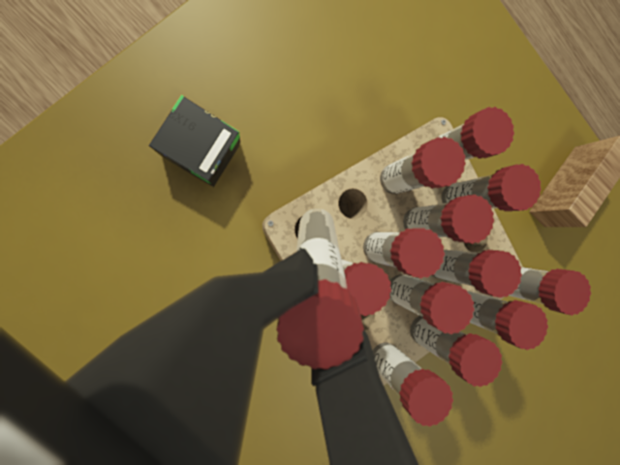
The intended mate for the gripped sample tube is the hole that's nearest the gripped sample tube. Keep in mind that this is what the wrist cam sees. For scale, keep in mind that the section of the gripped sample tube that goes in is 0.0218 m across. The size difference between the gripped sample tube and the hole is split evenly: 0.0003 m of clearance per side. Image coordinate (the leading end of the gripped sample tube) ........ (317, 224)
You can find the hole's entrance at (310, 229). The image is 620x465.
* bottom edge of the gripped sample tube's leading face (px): (317, 238)
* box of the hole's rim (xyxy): [294, 213, 325, 245]
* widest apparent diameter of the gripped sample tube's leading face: 31 px
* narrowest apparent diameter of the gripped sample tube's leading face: 29 px
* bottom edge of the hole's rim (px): (310, 245)
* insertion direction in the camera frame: [-0.20, -0.01, 0.98]
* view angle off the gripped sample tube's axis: 18°
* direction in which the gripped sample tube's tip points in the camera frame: [0.00, -0.34, 0.94]

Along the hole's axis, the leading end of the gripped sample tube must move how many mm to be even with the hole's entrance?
Hard to tell when looking along the axis: roughly 5 to 28 mm. A side view would help.
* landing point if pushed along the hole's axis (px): (311, 225)
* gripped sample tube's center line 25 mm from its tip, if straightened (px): (326, 223)
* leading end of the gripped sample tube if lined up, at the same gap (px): (315, 229)

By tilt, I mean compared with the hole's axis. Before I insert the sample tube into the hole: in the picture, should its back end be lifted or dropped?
Lifted

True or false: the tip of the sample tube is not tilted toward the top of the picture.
False

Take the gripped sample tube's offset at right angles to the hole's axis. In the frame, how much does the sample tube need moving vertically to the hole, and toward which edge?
3 mm, toward the bottom edge

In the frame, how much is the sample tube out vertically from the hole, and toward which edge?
3 mm, toward the top edge

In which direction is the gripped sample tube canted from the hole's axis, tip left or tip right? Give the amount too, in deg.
11° right

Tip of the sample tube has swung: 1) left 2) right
2
